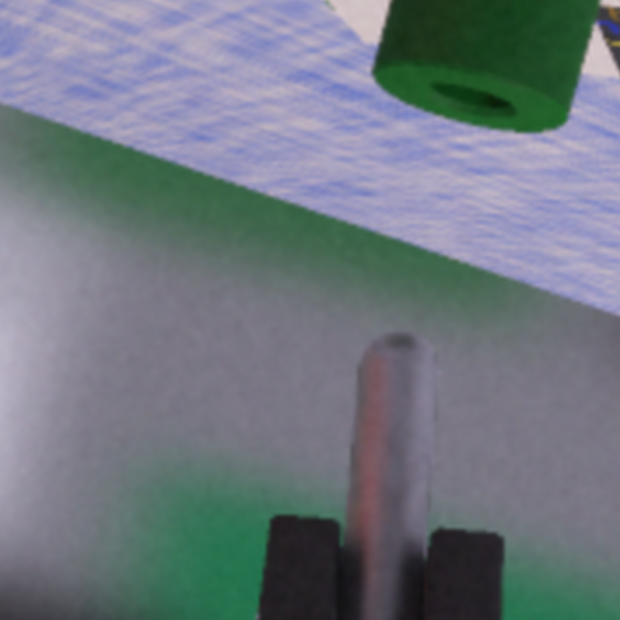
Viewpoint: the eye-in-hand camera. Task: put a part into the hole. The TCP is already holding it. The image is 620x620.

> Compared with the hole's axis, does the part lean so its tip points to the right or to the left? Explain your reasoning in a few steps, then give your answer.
Tip at [402, 332]
20 mm back along its center line: [384, 545]
If it were straight, that would be at [346, 537]
The difference has a component of 38.6 px to the right
At about 10.79 px/mm, that's 38.6 / 10.79 = 3.6 mm
Its rear end leans asin(3.6 / 20) = 10° that way, so its tip points to the left
=> left
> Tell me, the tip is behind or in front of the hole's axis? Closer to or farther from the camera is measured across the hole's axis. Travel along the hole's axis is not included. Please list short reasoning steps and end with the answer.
Tip at [402, 332], hole at [467, 100]
Gap along the axis ≈ 23.3 mm
Pushed straight in, it lands at [469, 85]
Its miss has a component of 15.8 px toward the viewer
Scale that way ≈ 2.79 px/mm
Offset = 15.8 / 2.79 = 5.7 mm
=> in front
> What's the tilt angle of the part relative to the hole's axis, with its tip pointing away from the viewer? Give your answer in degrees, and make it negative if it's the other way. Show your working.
If it were straight, the part would be seen about 87° from end-on
It's seen about 75° from end-on
Its rear end leans 87 - 75 = 12° toward the viewer, so its tip points away from the viewer
=> +12
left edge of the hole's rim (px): [426, 90]
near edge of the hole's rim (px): [470, 90]
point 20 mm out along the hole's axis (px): [412, 303]
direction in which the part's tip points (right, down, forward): [0.09, -0.99, 0.13]
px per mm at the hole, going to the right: 10.4
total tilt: 16 deg
